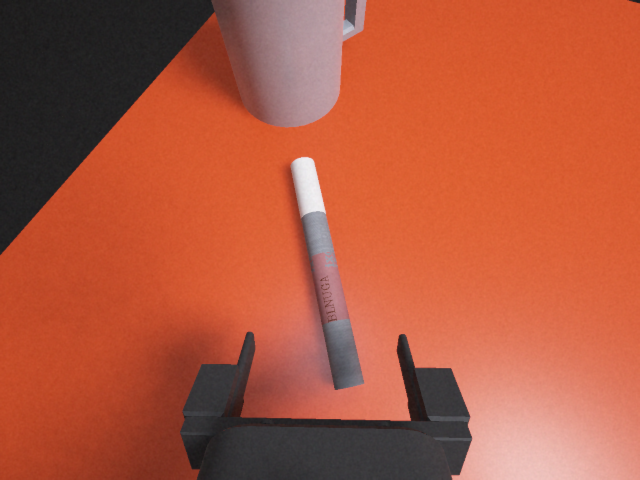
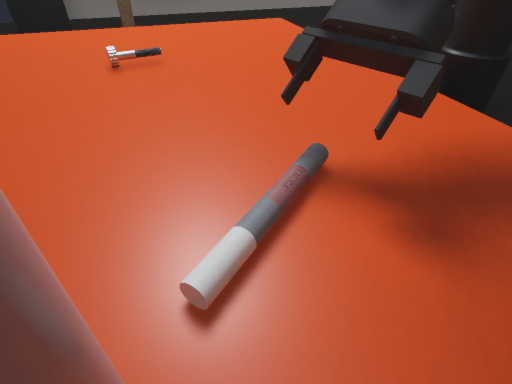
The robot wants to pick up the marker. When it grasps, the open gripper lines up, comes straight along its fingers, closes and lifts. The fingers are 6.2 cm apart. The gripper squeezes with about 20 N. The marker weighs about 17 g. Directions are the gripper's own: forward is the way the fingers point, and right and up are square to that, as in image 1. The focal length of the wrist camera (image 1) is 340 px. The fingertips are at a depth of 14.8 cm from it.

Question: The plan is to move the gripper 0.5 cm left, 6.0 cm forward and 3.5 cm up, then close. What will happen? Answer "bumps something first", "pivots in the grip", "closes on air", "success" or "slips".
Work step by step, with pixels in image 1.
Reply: Open fingertips: (260, 211) and (374, 212)
Their height above the table: 3.6 cm
Way in: clear.
Between the pads: nothing. They close 2.1 cm to the side of it.
Answer: closes on air
